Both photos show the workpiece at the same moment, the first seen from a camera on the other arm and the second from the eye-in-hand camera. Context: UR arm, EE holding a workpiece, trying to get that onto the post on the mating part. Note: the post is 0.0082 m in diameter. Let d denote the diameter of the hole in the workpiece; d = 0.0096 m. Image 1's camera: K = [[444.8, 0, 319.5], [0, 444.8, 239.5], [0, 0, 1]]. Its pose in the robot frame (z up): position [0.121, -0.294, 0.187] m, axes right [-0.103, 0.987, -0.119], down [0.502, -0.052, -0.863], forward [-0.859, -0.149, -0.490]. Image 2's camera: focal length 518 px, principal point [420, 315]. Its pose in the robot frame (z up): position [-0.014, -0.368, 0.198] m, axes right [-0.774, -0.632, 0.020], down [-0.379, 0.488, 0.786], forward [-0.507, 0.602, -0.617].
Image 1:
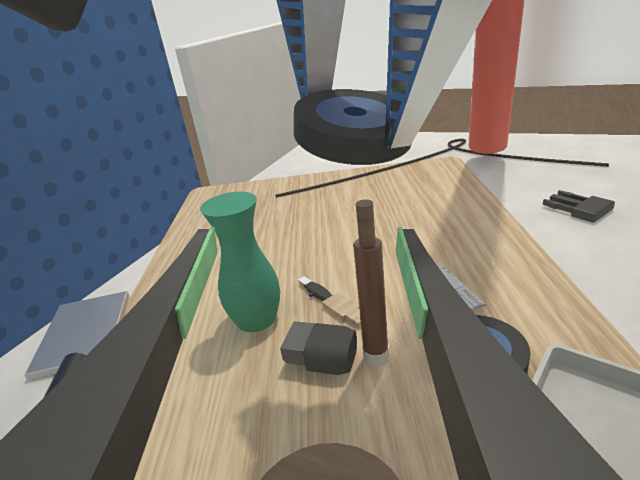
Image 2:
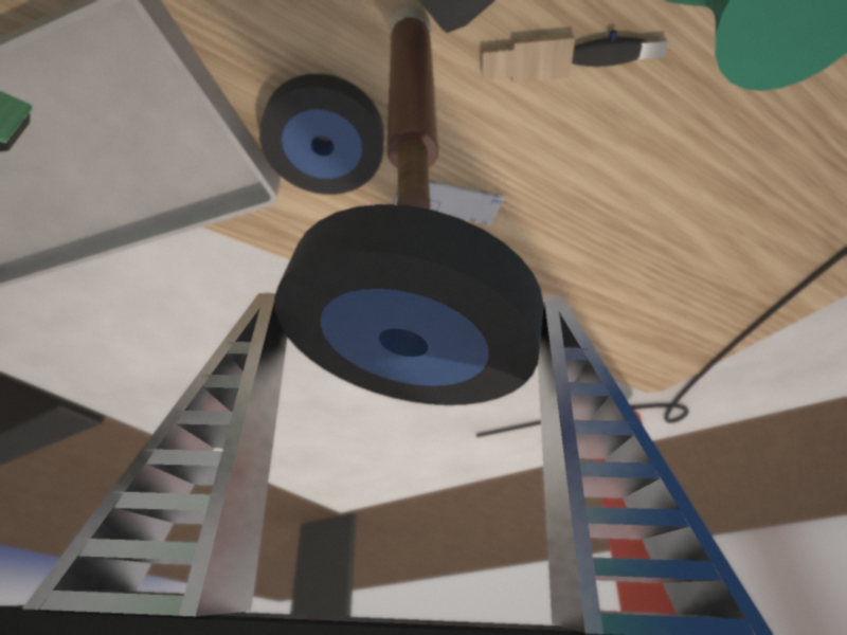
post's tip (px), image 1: [364, 203]
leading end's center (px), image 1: [352, 136]
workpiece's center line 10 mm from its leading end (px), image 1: [354, 114]
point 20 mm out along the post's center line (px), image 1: [361, 162]
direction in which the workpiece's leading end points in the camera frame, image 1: [-0.05, 0.78, 0.62]
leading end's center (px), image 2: [415, 296]
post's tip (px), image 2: [413, 204]
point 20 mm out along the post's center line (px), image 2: [414, 263]
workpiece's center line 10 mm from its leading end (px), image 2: [404, 337]
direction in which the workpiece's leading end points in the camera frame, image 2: [0.21, -0.80, 0.56]
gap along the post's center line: 32.3 mm
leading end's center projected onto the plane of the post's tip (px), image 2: [414, 193]
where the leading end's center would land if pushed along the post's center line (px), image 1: [358, 205]

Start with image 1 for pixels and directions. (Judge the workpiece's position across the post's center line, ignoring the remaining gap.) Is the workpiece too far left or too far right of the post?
left

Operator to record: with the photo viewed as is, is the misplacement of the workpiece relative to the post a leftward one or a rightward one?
Leftward

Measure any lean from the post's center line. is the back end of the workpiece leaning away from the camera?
no

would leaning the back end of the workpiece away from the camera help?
yes

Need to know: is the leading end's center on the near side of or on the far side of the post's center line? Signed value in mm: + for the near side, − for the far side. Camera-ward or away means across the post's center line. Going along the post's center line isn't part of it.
1.9

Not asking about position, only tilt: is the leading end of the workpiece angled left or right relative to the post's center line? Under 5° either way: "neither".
left

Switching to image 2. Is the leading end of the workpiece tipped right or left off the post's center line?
right
